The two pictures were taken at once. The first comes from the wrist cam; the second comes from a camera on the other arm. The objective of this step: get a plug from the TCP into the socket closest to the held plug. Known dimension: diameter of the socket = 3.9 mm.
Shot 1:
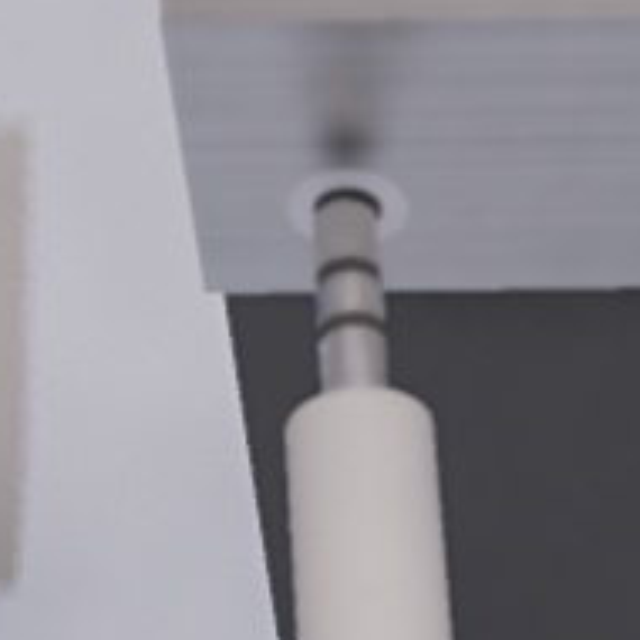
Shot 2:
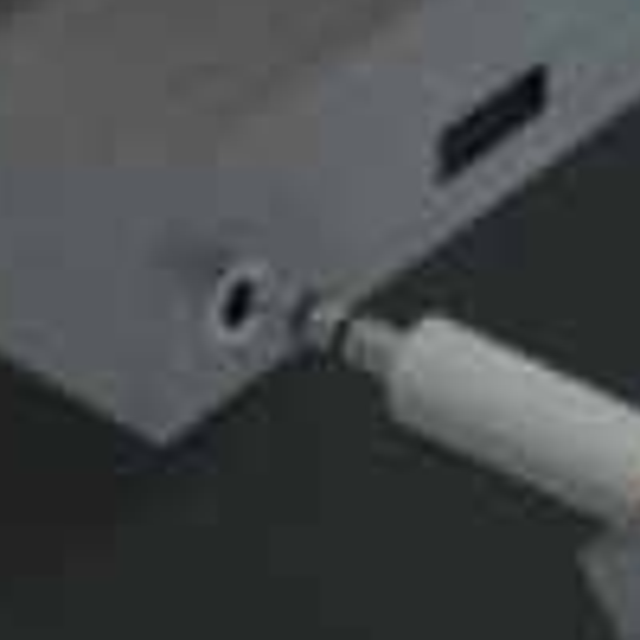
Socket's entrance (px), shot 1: (347, 208)
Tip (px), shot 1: (343, 213)
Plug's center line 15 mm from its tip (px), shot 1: (360, 446)
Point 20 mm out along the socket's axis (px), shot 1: (344, 517)
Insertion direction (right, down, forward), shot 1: [0.00, -0.91, 0.42]
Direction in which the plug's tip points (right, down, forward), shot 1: [-0.07, -0.91, 0.42]
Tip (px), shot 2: (259, 291)
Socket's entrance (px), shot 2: (240, 303)
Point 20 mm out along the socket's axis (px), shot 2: (454, 423)
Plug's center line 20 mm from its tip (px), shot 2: (488, 401)
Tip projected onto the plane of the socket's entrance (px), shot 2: (237, 278)
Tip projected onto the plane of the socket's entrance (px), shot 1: (344, 182)
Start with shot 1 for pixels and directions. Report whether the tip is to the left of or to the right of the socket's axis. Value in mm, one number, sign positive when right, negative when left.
-0.2
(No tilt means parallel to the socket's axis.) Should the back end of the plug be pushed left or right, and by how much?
Left, 4°
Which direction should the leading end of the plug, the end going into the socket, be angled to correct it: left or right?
right
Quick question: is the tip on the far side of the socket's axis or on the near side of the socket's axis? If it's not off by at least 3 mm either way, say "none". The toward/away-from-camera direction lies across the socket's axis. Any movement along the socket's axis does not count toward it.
none
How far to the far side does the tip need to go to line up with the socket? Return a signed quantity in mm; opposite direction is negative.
2.2
